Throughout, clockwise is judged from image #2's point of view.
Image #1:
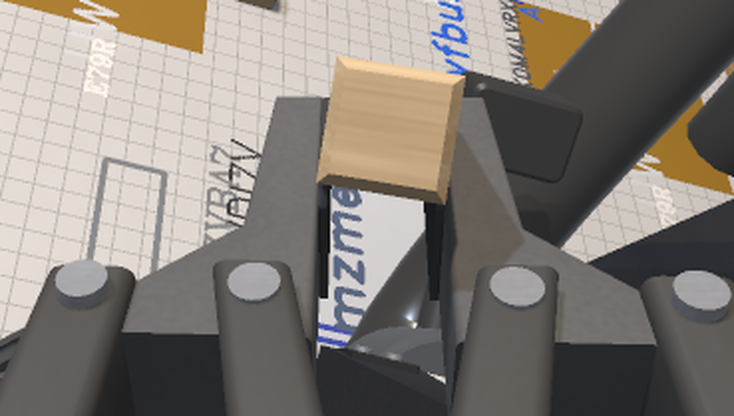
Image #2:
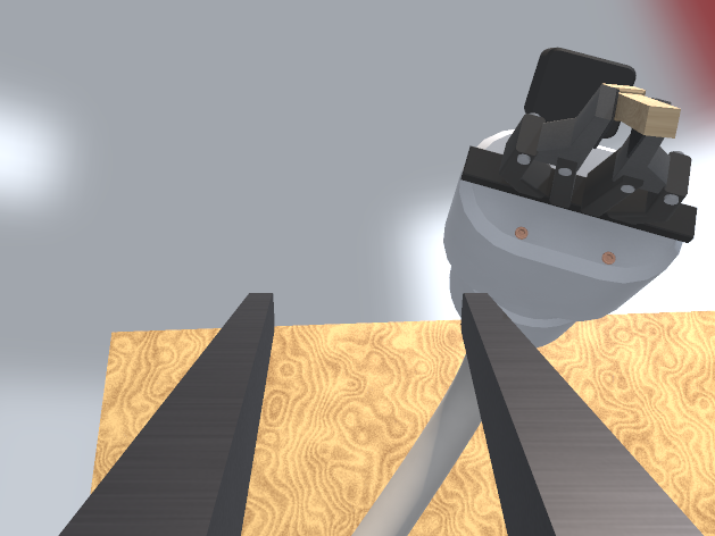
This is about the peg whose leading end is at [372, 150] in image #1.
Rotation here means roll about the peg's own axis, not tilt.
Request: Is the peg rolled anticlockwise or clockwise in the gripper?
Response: anticlockwise
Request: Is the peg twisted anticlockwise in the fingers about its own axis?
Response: yes
